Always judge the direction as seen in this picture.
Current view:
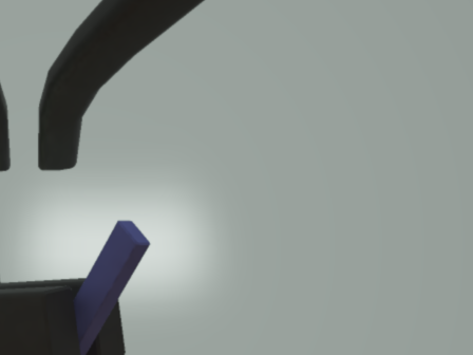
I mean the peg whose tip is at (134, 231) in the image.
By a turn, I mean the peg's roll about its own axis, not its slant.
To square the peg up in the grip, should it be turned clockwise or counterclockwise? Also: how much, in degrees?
12° counterclockwise
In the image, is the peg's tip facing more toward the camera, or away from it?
toward
